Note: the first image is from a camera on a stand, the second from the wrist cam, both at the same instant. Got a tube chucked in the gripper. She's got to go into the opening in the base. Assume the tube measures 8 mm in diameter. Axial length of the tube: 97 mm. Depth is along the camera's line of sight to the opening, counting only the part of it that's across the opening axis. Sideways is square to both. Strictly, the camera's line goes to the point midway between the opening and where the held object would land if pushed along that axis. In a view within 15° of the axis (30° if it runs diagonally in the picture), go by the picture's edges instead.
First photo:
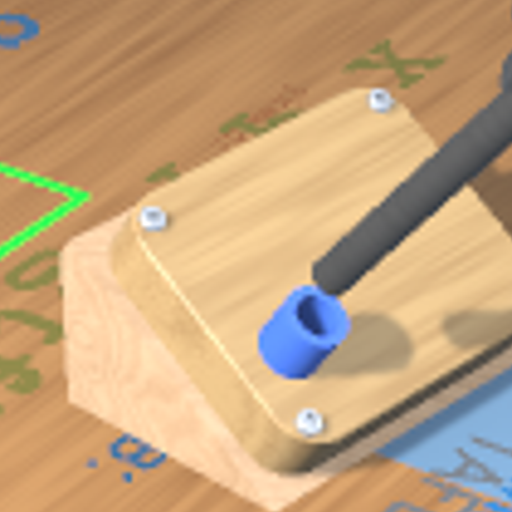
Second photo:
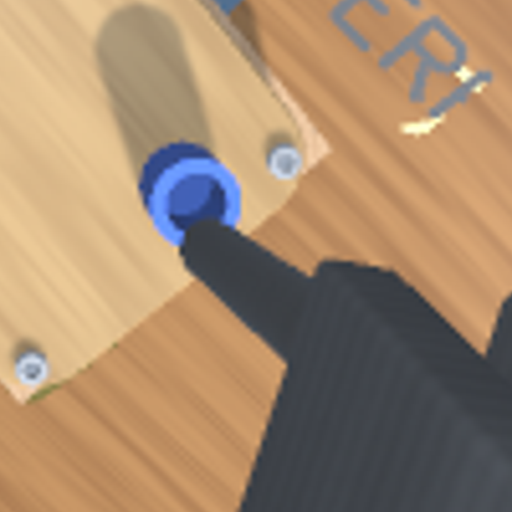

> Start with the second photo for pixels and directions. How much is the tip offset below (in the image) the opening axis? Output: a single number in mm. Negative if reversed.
3.1
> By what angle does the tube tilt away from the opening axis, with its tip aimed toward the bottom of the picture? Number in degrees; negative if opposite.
6
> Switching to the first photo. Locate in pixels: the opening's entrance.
(317, 316)
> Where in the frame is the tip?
(329, 278)
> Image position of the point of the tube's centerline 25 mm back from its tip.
(401, 213)
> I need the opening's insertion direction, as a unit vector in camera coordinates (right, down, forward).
[-0.32, 0.57, 0.76]
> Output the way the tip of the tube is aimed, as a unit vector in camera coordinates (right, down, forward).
[-0.41, 0.53, 0.74]
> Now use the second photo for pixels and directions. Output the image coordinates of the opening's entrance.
(196, 204)
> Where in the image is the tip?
(209, 248)
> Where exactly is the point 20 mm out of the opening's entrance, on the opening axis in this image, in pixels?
(224, 240)
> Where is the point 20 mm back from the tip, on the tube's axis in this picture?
(243, 275)
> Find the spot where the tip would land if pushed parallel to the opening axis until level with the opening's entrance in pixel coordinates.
(193, 225)
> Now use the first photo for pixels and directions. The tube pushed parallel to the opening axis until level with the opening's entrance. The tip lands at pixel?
(302, 311)
